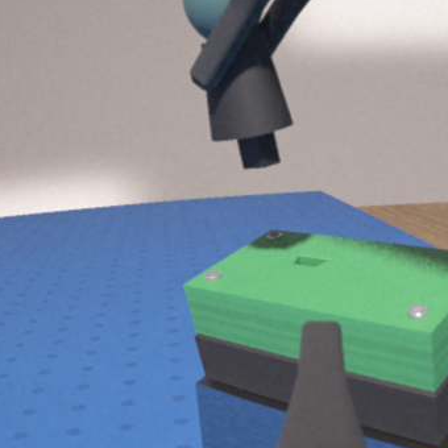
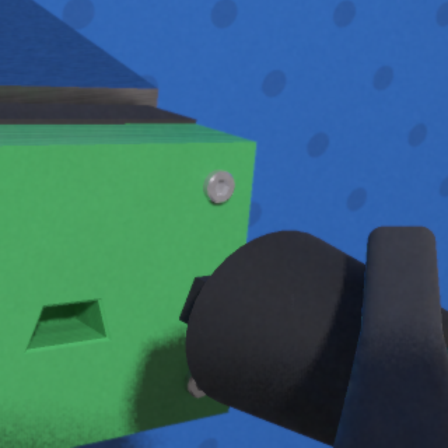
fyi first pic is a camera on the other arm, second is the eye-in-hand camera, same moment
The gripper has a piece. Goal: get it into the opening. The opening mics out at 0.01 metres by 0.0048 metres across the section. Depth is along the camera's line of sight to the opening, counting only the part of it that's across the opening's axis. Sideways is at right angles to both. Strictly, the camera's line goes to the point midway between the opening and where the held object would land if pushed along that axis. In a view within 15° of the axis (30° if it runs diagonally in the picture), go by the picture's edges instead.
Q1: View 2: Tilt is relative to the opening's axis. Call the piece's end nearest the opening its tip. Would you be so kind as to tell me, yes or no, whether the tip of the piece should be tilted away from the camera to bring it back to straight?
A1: Yes
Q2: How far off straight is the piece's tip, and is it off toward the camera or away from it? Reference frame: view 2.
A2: 5°, toward the camera
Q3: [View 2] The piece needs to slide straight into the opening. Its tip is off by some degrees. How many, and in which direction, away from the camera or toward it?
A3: 5 degrees, toward the camera.
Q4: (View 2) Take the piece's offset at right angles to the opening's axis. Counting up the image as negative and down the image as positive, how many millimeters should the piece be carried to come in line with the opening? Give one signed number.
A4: +10 mm
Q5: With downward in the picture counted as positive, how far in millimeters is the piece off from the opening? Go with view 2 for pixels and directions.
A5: -10 mm
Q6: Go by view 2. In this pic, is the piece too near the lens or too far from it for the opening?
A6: Too near
